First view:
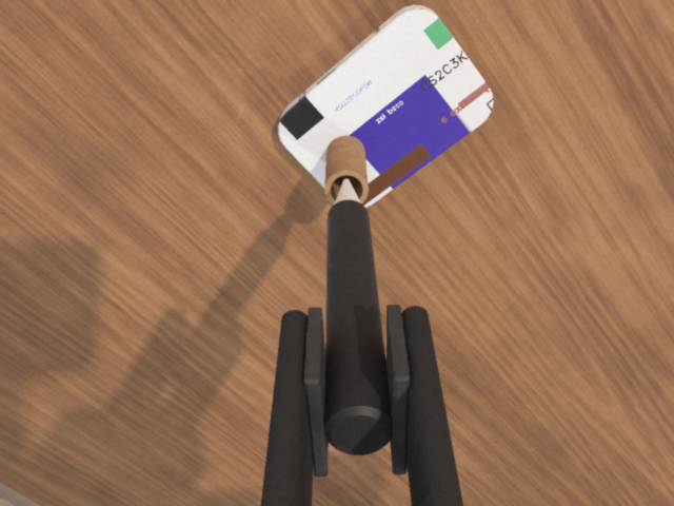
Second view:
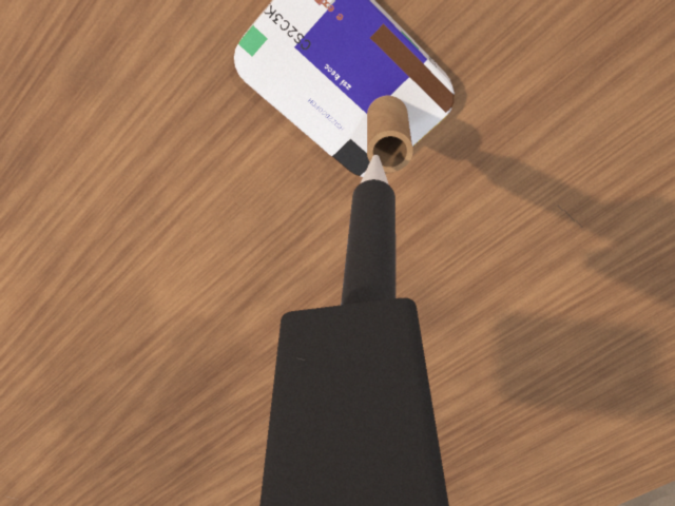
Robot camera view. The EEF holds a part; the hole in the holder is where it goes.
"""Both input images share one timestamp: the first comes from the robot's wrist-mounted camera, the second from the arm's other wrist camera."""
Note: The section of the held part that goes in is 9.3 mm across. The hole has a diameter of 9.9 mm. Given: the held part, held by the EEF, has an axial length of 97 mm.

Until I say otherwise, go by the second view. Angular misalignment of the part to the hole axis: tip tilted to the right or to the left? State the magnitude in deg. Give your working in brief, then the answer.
Tip at (375, 157)
50 mm back along its center line: (370, 259)
If it were straight, that would be at (378, 260)
The difference has a component of 7.9 px to the left
At about 4.58 px/mm, that's 7.9 / 4.58 = 1.7 mm
Its rear end leans asin(1.7 / 50) = 2° that way, so its tip points to the right
Answer: right, 2°
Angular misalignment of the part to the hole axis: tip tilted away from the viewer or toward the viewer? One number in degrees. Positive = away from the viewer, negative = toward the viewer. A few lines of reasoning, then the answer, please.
If it were straight, the part would be seen about 27° from end-on
It's seen about 26° from end-on
Its rear end leans 27 - 26 = 1° toward the viewer, so its tip points away from the viewer
Answer: 1
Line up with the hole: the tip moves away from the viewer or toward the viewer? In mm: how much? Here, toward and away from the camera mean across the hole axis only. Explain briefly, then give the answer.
The second view: tip at (375, 157), hole at (389, 151)
The first view: tip at (346, 181), hole at (346, 190)
Let g be the gap along the axis, d the offset away from the second view's camera, and s the offset to the right in the second view
s ≈ -4.1 mm
In the second view it looks 1.3 mm out along the axis: 0.44 g + 0.9 d + 0.02 s = 1.3
In the first view it looks 0.0 mm across the axis (right is positive): -1.0 d - 0.06 s = 0.0
Solving: g = 2.6 mm, d = 0.2 mm
Answer: toward, 0.2 mm
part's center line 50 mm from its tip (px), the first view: (351, 274)
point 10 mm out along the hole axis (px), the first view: (347, 206)
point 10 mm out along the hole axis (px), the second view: (391, 168)
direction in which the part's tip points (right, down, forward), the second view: [0.07, -0.57, 0.82]
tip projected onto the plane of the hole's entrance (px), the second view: (375, 153)
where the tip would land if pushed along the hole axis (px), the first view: (346, 177)
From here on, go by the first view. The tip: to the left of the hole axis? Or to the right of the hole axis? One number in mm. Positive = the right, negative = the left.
0.0
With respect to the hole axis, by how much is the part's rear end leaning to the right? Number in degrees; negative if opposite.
1
